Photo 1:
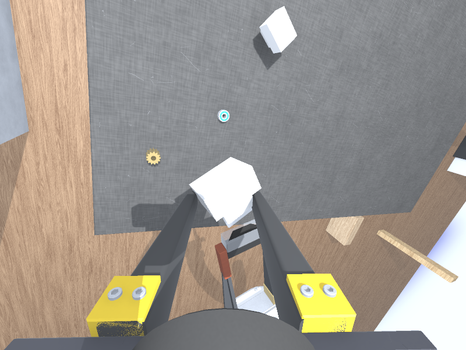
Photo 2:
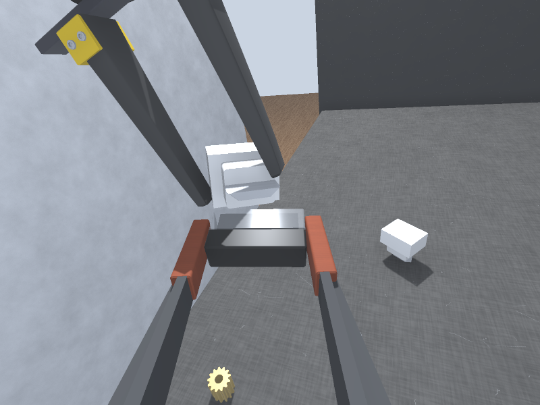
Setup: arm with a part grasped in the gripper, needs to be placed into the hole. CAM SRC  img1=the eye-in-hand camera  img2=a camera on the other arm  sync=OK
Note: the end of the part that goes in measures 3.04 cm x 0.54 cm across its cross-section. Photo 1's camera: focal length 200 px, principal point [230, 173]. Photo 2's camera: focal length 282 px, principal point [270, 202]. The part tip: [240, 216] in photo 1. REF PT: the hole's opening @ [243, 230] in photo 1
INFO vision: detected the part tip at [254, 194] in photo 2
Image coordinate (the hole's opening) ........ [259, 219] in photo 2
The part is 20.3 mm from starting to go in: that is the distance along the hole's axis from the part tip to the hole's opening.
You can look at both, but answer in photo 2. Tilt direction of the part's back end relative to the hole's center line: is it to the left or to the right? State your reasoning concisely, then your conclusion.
Leading end at [254, 194]
30 mm back along its center line: [244, 176]
If it were straight, that would be at [258, 165]
The difference has a component of 12.7 px to the left
At about 1.56 px/mm, that's 12.7 / 1.56 = 8.1 mm
Its back end leans asin(8.1 / 30) = 16° that way, so its leading end points to the right
So: Left
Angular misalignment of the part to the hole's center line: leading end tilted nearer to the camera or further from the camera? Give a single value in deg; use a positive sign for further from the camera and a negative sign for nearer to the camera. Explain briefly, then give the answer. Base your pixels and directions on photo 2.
Leading end at [254, 194]
30 mm back along its center line: [244, 176]
If it were straight, that would be at [258, 165]
The difference has a component of 10.8 px further from the camera
At about 1.29 px/mm, that's 10.8 / 1.29 = 8.4 mm
Its back end leans asin(8.4 / 30) = 16° that way, so its leading end points nearer to the camera
So: -16
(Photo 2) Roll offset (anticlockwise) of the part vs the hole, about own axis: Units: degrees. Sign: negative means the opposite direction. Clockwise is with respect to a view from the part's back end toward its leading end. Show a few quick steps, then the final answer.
Across its leading end, its midline runs from [230, 197] to [278, 191]
Matched to the hole, that would run from [230, 199] to [278, 190]
So it's rolled about 4° anticlockwise
So: +4
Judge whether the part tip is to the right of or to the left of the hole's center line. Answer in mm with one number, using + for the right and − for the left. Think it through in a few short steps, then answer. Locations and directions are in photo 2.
Leading end at [254, 194], hole at [259, 219]
Gap along the axis ≈ 20.3 mm
Pushed straight in, it lands at [251, 220]
Its miss has a component of 7.6 px to the left
Scale that way ≈ 2.0 px/mm
Offset = 7.6 / 2.0 = 3.8 mm
So: -3.8
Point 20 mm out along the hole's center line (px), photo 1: [244, 215]
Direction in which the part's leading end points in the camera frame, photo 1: [0.39, 0.79, 0.46]
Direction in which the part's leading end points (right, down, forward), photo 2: [0.27, 0.42, -0.87]
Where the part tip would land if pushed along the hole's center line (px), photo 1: [240, 231]
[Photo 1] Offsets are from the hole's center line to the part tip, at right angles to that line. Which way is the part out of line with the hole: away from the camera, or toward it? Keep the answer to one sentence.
It is out of line toward the camera.
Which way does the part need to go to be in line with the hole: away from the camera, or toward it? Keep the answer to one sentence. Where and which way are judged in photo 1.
It needs to go away from the camera.
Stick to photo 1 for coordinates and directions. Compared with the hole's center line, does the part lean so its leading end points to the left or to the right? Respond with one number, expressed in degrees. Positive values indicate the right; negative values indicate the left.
+23
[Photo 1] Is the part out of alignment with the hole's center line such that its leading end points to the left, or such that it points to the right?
Right
